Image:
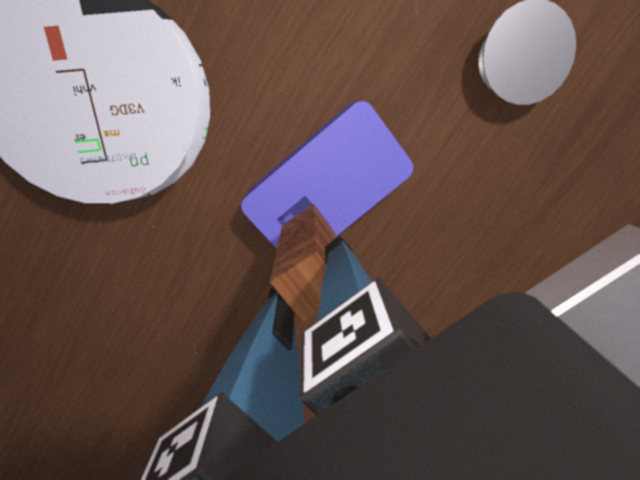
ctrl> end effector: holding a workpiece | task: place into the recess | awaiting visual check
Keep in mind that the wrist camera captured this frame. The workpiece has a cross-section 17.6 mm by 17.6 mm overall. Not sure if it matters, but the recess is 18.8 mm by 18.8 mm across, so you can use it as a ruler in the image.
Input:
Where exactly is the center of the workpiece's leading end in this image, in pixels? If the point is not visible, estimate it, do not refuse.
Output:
(309, 229)
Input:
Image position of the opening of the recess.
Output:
(302, 221)
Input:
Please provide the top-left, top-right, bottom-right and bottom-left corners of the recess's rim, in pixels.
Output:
(276, 219), (305, 195), (328, 223), (300, 246)
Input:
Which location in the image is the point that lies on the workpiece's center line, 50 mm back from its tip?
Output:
(309, 274)
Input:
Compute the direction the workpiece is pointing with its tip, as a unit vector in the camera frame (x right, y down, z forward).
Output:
[-0.03, -0.33, 0.94]
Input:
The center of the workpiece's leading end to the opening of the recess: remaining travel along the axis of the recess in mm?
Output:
Unclear from nearly end-on: probably 13 to 34 mm. A look from the side would settle it.
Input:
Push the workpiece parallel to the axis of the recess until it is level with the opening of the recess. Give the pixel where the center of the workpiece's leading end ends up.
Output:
(306, 219)
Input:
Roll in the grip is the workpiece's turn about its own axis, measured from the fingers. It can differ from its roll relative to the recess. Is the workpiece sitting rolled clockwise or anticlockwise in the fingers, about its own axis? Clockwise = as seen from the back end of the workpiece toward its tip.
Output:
clockwise
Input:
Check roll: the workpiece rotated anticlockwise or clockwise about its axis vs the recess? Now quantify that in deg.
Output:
clockwise, 5°
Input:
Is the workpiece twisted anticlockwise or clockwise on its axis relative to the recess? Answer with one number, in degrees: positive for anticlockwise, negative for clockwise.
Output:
-5
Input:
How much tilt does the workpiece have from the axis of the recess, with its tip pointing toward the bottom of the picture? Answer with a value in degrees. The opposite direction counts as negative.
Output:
-2
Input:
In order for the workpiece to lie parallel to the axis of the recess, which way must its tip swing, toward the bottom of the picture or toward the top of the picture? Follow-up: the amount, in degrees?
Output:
down, 2°
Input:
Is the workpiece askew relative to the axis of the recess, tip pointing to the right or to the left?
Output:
right
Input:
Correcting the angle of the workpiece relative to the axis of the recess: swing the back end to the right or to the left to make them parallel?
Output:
right
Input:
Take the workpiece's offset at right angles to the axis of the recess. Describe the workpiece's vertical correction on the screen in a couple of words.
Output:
Move it down
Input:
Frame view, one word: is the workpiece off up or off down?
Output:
up
